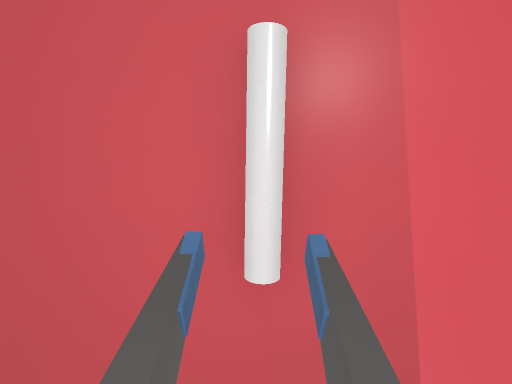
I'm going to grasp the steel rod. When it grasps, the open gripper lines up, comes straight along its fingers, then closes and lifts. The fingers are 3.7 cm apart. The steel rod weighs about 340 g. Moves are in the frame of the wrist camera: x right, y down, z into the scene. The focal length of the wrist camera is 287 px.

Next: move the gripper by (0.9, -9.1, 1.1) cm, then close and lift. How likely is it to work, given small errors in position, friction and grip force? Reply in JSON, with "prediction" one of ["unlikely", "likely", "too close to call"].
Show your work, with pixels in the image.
Open fingertips: (231, 11) and (323, 13)
Their height above the table: 4.5 cm
Way in: clear.
Between the pads: nothing. They close 2.5 cm short of it.
Answer: {"prediction": "unlikely"}
